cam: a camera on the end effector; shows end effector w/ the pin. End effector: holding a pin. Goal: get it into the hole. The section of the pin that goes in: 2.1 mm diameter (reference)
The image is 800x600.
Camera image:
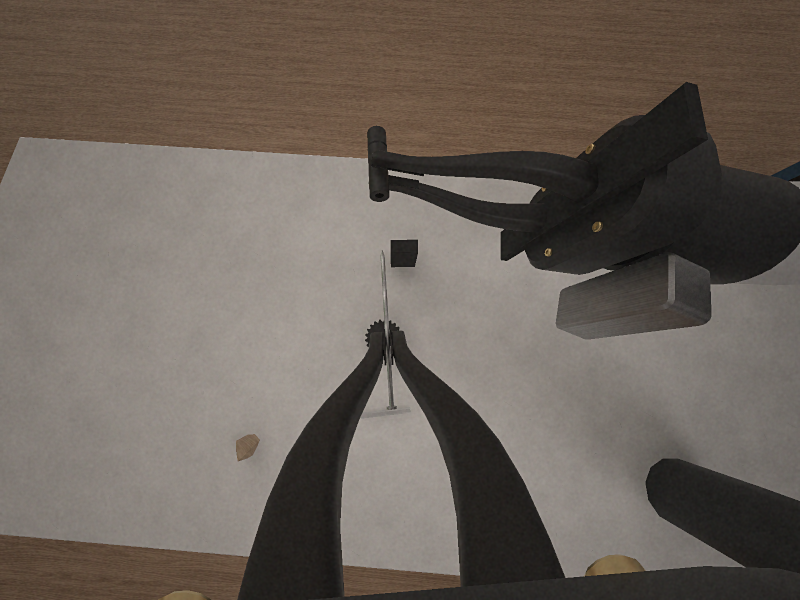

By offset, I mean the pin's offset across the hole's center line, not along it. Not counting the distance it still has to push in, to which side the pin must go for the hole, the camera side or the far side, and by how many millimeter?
To the camera side, 6.0 mm.
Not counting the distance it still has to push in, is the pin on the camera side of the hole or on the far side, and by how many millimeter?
On the far side, 6.0 mm.
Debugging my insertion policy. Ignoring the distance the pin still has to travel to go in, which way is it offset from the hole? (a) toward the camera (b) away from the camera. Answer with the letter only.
b
